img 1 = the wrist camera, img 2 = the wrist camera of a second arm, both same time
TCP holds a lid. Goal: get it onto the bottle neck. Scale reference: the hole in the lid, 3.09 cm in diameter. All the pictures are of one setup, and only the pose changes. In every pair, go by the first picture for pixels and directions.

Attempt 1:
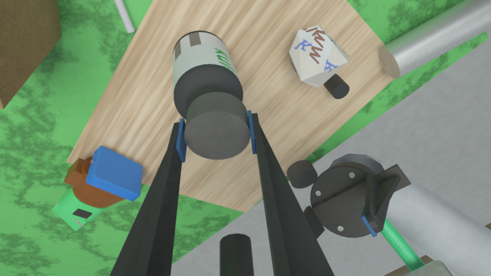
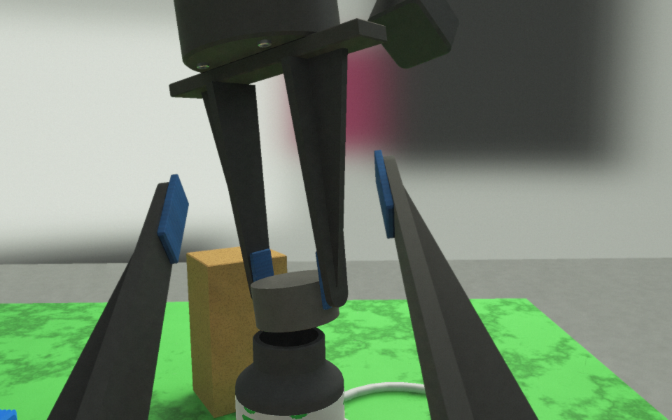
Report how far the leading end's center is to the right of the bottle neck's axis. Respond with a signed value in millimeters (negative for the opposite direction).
+2.4
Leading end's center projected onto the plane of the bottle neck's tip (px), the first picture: (216, 111)

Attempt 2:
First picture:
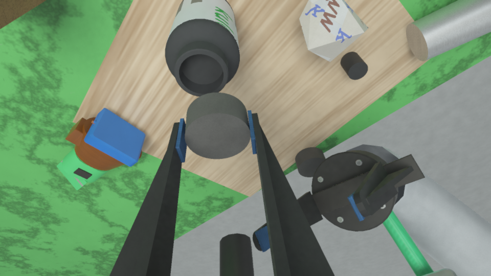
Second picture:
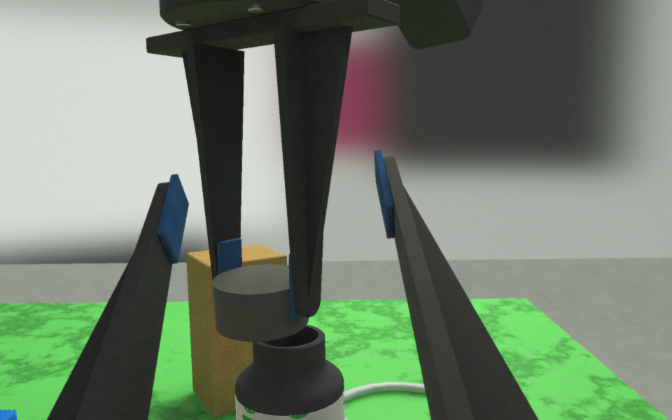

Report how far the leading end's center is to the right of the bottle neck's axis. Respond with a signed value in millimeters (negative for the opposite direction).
+9.7
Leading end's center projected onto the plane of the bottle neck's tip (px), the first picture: (217, 103)

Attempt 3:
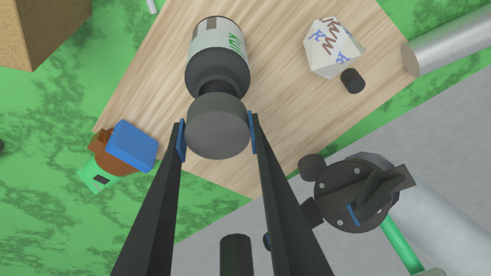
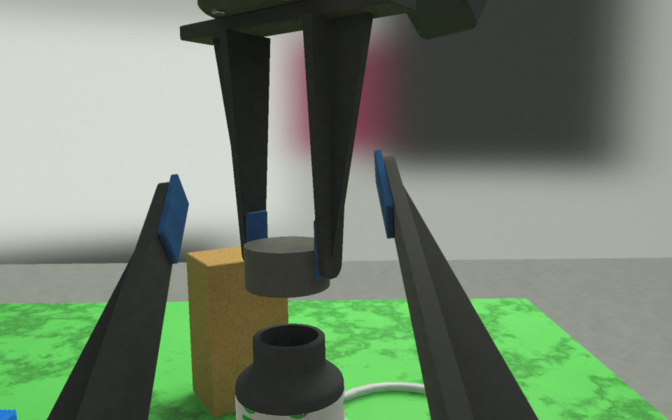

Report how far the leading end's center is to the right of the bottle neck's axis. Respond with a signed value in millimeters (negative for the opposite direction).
0.0
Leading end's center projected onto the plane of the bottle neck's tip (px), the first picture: (217, 96)

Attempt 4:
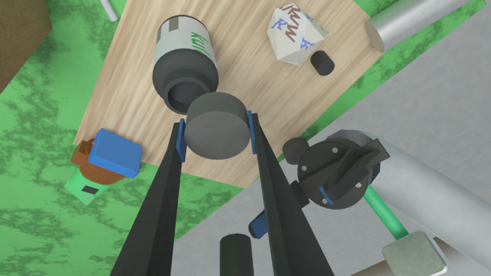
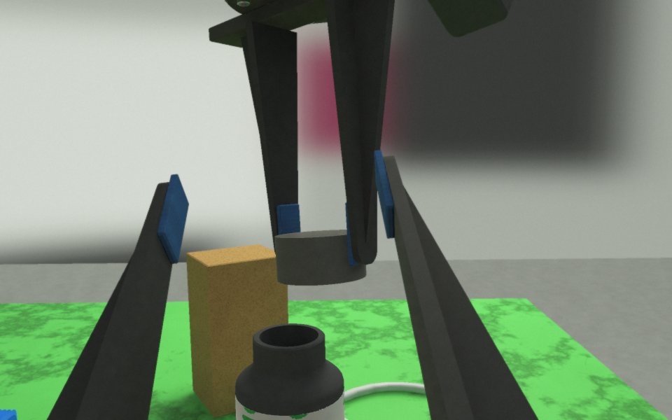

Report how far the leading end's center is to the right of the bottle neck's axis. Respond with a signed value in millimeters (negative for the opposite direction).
+16.7
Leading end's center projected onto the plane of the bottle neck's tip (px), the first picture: (213, 90)
